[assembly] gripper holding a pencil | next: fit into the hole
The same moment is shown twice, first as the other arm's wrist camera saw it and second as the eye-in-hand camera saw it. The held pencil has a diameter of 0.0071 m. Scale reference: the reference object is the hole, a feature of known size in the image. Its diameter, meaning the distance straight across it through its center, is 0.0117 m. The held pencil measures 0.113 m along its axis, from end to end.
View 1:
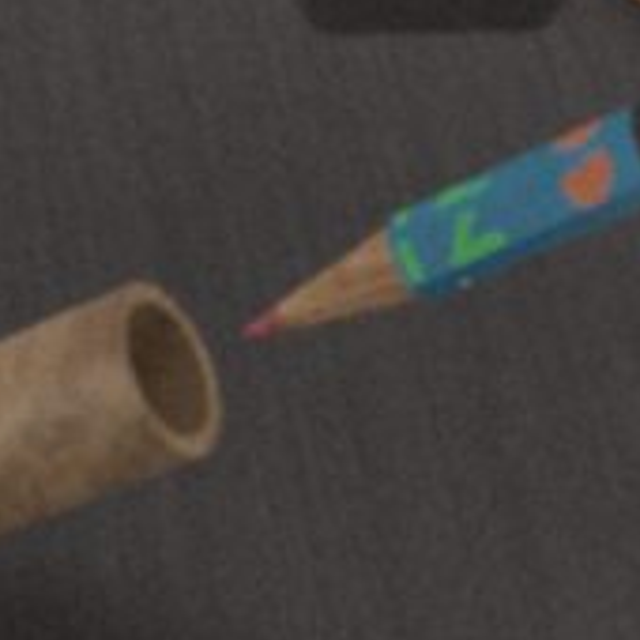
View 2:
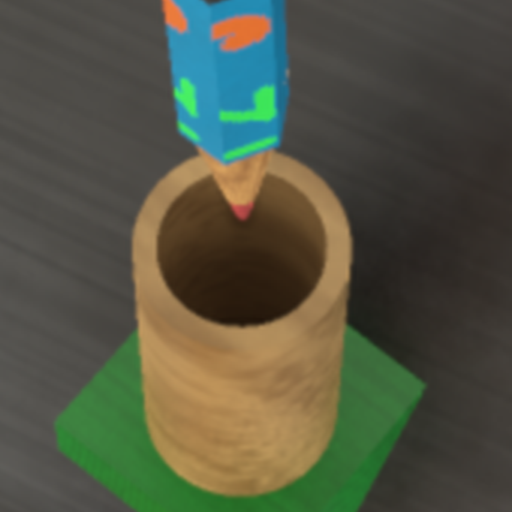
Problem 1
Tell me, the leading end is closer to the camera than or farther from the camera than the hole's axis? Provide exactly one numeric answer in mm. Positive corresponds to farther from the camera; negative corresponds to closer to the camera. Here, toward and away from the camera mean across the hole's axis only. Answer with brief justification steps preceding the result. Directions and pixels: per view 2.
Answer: View 2: leading end at (242, 214), hole at (241, 247)
View 1: leading end at (245, 334), hole at (167, 369)
Let g be the gap along the axis, d the offset away from view 2's camera, and s the offset to the right in view 2
s ≈ 0.1 mm
In view 2 it looks 2.2 mm out along the axis: 0.38 g + 0.92 d = 2.2
In view 1 it looks 6.7 mm out along the axis: 0.89 g + 0.45 d - 0.12 s = 6.7
Solving: g = 8.0 mm, d = -0.9 mm
So: -0.9
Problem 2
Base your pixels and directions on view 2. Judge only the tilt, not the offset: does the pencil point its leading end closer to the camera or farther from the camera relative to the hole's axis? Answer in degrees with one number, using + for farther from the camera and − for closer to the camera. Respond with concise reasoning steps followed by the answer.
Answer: Leading end at (242, 214)
20 mm back along its center line: (231, 78)
If it were straight, that would be at (243, 83)
The difference has a component of 4.7 px farther from the camera
At about 15.07 px/mm, that's 4.7 / 15.07 = 0.3 mm
Its rear end leans asin(0.3 / 20) = 1° that way, so its leading end points closer to the camera
So: -1
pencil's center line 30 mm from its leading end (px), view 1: (578, 182)
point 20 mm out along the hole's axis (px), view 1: (379, 281)
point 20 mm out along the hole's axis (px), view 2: (242, 124)
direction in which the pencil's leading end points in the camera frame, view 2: [0.01, 0.46, 0.89]
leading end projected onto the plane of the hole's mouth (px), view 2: (242, 260)
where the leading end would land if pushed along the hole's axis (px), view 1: (161, 369)
